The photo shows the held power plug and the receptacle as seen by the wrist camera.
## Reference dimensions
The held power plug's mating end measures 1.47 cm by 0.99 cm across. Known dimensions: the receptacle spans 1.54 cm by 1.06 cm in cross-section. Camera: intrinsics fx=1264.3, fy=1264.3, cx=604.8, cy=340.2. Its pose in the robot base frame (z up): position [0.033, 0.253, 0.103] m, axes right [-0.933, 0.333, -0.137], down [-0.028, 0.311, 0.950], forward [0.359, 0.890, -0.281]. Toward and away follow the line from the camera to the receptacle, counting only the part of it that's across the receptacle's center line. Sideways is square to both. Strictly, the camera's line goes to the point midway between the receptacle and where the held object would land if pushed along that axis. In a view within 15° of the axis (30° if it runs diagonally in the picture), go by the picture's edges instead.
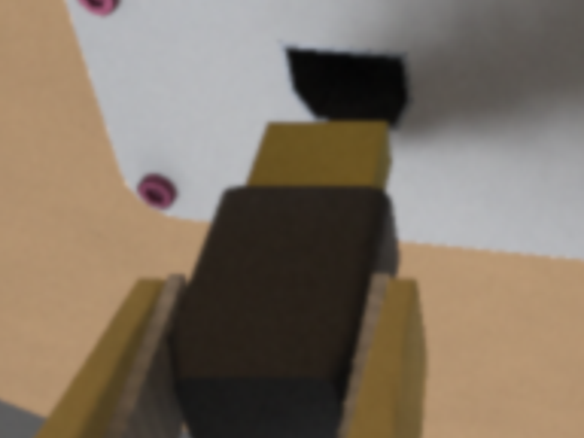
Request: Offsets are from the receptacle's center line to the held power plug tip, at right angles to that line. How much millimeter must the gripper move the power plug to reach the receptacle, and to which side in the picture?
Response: 2.2 mm to the left
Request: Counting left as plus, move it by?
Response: 2.2 mm
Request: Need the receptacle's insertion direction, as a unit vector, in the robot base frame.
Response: [0.13, 0.48, -0.87]
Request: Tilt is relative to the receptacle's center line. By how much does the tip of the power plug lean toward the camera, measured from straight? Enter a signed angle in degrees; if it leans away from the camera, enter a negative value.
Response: -5°
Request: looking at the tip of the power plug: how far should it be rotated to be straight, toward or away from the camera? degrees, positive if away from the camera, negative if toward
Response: -5°
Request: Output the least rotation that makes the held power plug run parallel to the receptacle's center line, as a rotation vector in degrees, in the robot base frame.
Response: [1, 8, 5]
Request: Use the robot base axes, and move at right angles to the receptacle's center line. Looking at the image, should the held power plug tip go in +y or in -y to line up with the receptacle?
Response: -y
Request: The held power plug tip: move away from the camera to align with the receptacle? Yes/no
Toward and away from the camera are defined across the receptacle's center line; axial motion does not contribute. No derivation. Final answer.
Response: no
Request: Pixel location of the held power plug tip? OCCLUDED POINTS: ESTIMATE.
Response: [333, 154]
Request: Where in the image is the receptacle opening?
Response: [349, 88]
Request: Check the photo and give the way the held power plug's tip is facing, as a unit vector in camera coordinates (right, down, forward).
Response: [0.00, -0.68, 0.74]
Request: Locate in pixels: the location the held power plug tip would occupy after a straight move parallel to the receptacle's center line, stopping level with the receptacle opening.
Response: [353, 116]
